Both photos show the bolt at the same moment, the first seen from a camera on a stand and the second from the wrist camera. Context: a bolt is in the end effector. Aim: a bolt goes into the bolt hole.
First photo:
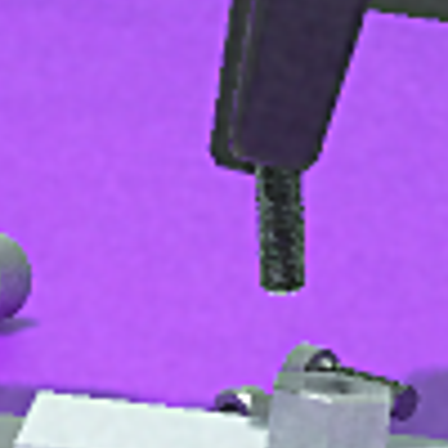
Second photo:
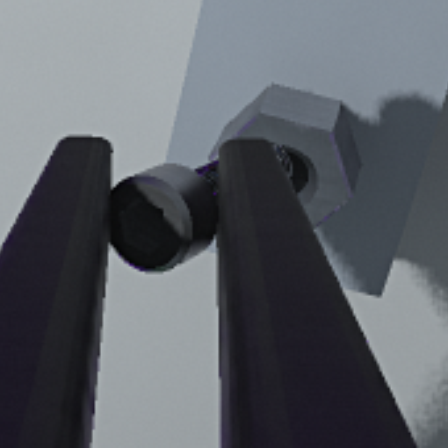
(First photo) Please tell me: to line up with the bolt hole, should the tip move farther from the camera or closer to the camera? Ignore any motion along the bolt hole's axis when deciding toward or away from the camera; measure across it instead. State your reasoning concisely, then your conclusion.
The first photo: tip at x=283, y=284, bolt hole at x=333, y=385
The second photo: tip at x=267, y=166, bolt hole at x=279, y=179
Let g be the gap along the axis, d the offset away from the first photo's camera, and s the offset to the right in the first photo
s ≈ -7.9 mm
In the first photo it looks 11.9 mm out along the axis: 0.98 g + 0.21 d = 11.9
In the second photo it looks -1.7 mm across the axis (right is positive): 1.0 d + 0.08 s = -1.7
Solving: g = 12.4 mm, d = -1.1 mm
=> farther

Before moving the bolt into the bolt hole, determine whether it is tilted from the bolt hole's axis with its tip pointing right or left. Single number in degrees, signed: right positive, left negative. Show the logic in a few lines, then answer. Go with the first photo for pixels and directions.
Tip at x=283, y=284
10 mm back along its center line: x=280, y=214
If it were straight, that would be at x=292, y=206
The difference has a component of 10.6 px left
At about 7.97 px/mm, that's 10.6 / 7.97 = 1.3 mm
Its back end leans asin(1.3 / 10) = 7° that way, so its tip points right
=> 7

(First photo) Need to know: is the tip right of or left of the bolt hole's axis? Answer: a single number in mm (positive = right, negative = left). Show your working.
Tip at x=283, y=284, bolt hole at x=333, y=385
Gap along the axis ≈ 12.4 mm
Pushed straight in, it lands at x=271, y=379
Its miss has a component of 61.8 px left
Scale that way ≈ 7.85 px/mm
Offset = 61.8 / 7.85 = 7.9 mm
=> -7.9

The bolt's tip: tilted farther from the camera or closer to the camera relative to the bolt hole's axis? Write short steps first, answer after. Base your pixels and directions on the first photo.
If it were straight, the bolt would be seen about 80° from end-on
It's seen about 61° from end-on
Its back end leans 80 - 61 = 19° closer to the camera, so its tip points farther from the camera
=> farther
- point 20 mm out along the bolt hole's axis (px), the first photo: x=352, y=231
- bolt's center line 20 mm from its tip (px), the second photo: x=170, y=213
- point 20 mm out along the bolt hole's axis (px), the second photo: x=245, y=266
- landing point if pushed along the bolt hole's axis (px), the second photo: x=286, y=118

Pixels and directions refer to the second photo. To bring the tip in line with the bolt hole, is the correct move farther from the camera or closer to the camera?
farther

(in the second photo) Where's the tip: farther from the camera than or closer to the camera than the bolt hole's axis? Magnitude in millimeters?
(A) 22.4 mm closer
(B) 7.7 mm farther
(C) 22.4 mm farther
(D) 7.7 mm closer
D
